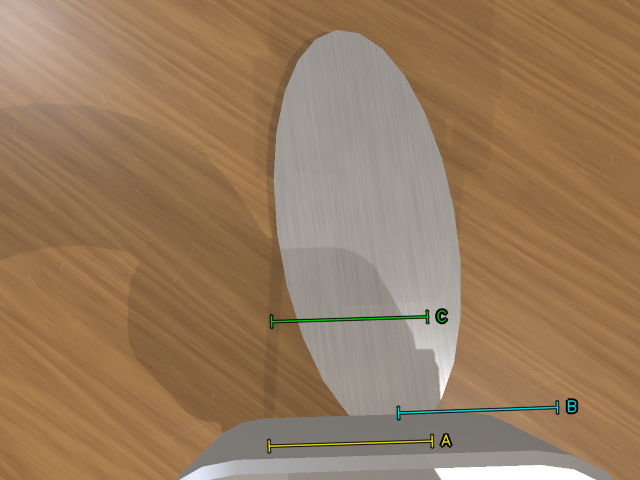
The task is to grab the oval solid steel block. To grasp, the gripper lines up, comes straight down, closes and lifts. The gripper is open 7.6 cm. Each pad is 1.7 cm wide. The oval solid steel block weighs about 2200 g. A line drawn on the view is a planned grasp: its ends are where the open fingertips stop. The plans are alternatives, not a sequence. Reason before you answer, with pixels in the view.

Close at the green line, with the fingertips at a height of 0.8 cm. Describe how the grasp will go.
Open fingertips: [271, 321] and [427, 316]
Way in: a finger hits the oval solid steel block at [442, 333].
Answer: A finger hits the oval solid steel block on the way in.

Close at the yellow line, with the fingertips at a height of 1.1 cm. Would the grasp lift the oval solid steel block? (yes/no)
Open fingertips: [269, 446] and [432, 441]
Way in: clear.
The fingers overlap it by 1.0 cm from their tips.
They meet a corner or a slope.
That's too steep for friction to hold.
Answer: no
